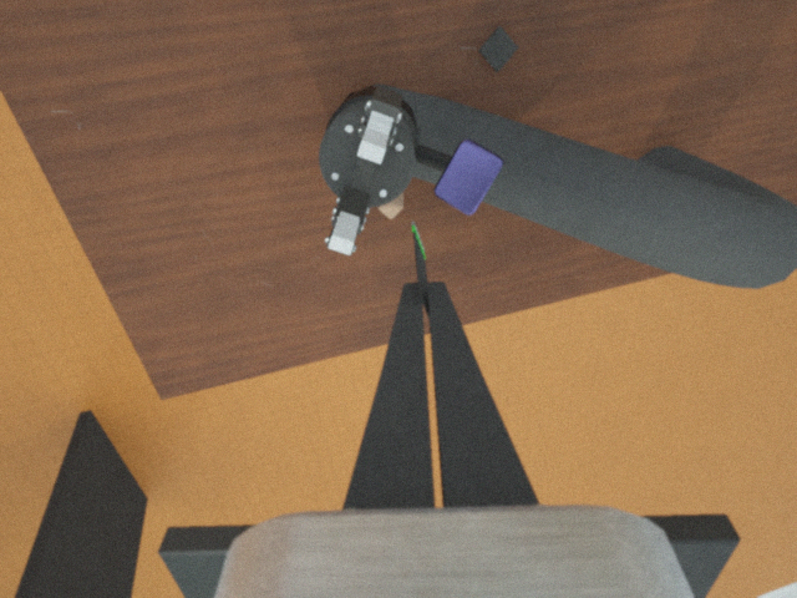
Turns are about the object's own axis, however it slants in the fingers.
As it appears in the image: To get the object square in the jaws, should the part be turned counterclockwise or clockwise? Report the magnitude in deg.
clockwise, 17°
